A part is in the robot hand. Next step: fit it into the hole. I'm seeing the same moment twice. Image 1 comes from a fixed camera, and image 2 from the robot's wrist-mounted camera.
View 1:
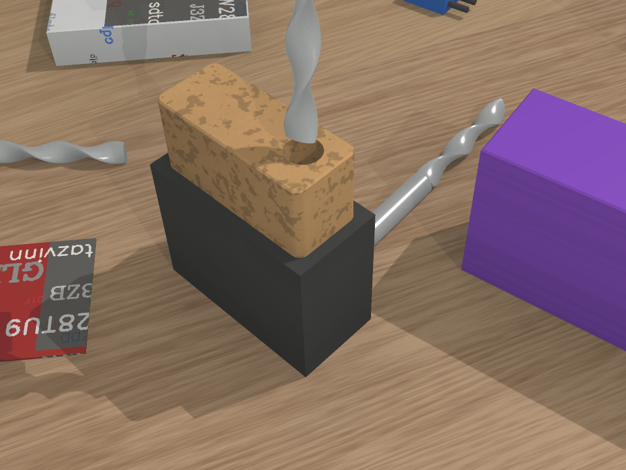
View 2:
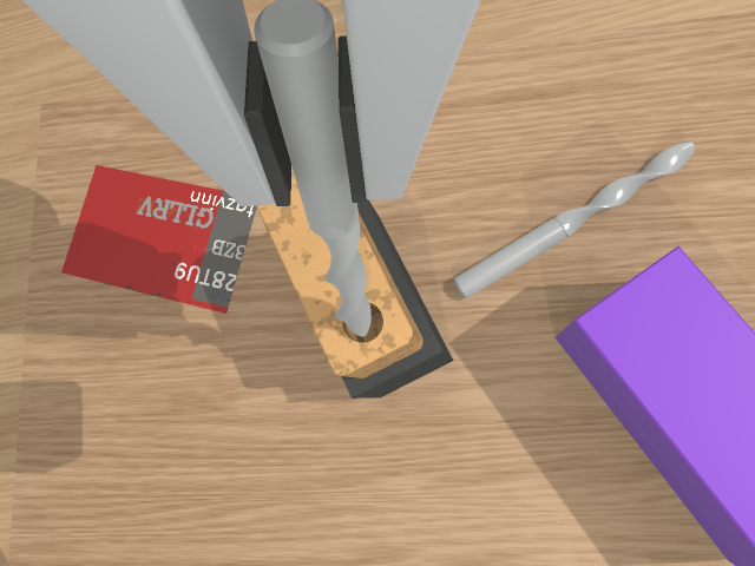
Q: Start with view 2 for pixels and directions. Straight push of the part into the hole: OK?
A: No. Tilt the part's back end 8° left and 13° down in the image, pivoting on its leading end. Shift the part 1.0 mm right and 0.9 mm up in the image. Then push it straight in.
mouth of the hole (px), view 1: [303, 150]
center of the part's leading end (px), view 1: [300, 138]
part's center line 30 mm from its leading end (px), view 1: [303, 35]
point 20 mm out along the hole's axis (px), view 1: [301, 96]
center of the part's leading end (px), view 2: [355, 322]
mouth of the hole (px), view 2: [363, 321]
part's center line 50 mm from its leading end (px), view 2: [337, 239]
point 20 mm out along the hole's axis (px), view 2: [347, 312]
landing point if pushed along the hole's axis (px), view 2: [359, 325]
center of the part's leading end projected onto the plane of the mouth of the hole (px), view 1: [301, 153]
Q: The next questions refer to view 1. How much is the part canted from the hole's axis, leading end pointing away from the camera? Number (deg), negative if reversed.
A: -15
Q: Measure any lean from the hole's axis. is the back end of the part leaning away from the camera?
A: yes
